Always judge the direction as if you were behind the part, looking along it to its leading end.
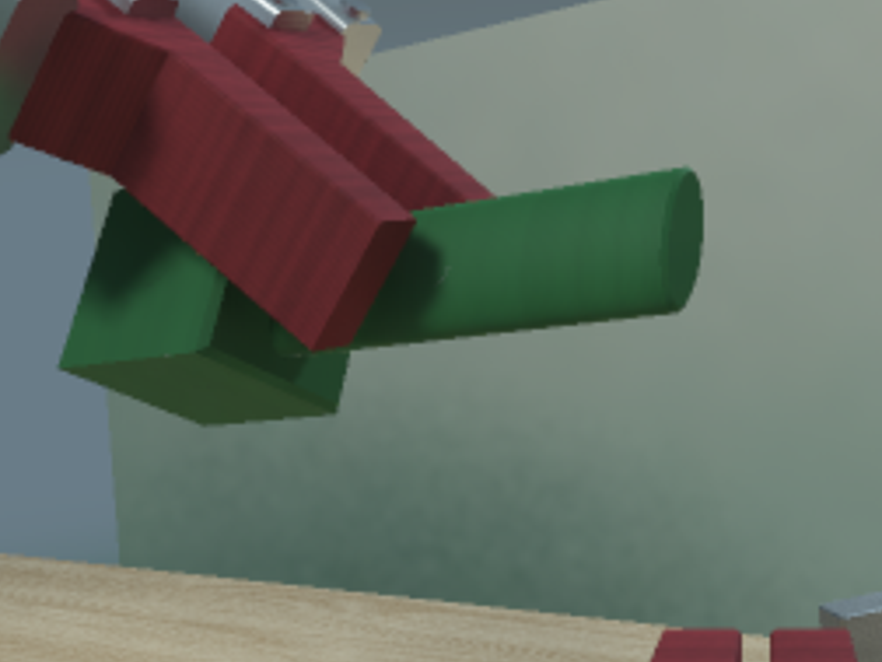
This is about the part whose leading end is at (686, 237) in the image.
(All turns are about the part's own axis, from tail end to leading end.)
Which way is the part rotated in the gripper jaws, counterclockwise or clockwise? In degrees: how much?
27° counterclockwise

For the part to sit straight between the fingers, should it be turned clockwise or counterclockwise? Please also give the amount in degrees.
27° clockwise
